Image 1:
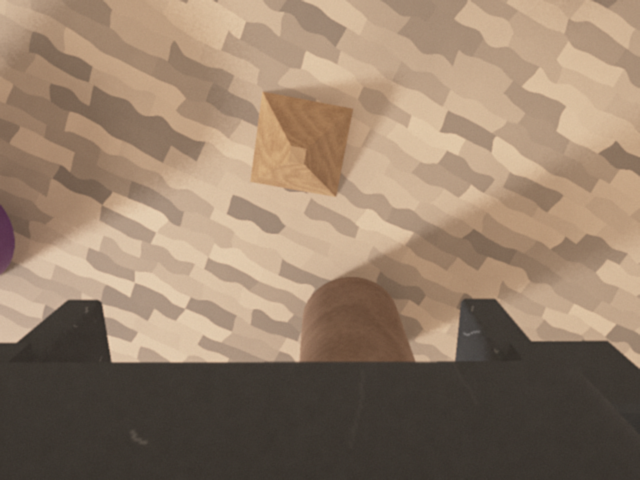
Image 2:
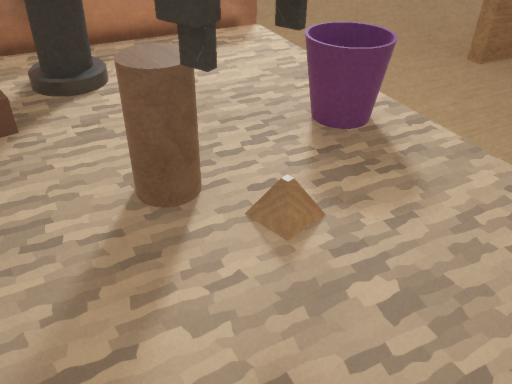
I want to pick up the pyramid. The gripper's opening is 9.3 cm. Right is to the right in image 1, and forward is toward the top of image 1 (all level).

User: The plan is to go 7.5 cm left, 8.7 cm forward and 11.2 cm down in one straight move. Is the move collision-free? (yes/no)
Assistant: yes
